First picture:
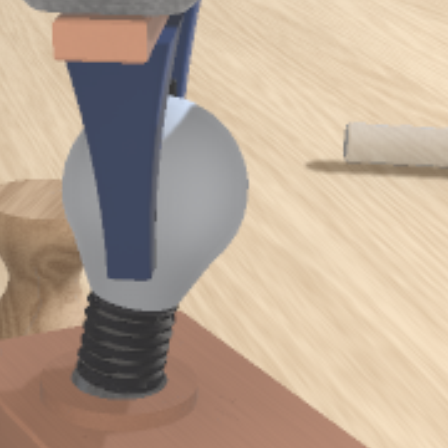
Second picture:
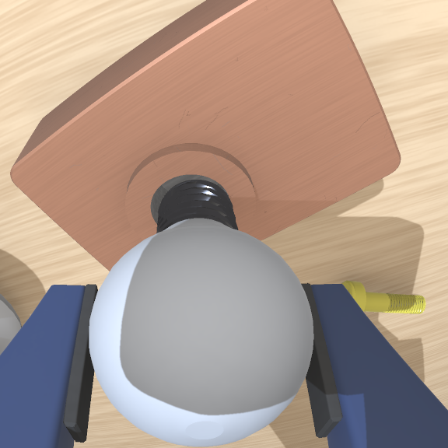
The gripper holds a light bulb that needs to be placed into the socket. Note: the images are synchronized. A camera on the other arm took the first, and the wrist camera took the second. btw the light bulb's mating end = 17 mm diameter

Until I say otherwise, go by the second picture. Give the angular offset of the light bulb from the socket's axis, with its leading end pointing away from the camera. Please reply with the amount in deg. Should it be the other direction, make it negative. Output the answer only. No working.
8

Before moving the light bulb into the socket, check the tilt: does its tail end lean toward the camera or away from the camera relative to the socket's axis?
Toward

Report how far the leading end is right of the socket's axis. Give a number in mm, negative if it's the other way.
1.1
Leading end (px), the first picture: (118, 374)
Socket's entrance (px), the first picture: (119, 377)
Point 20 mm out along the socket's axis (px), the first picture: (123, 278)
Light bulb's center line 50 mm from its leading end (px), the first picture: (168, 120)
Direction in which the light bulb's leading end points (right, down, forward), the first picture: [-0.19, 0.95, 0.25]
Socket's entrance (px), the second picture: (190, 208)
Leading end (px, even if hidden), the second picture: (195, 211)
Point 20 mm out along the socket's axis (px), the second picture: (192, 272)
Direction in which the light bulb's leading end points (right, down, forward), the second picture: [0.01, -0.52, 0.86]
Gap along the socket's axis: 1.2 mm
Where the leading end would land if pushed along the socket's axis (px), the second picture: (195, 208)
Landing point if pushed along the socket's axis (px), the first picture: (118, 380)
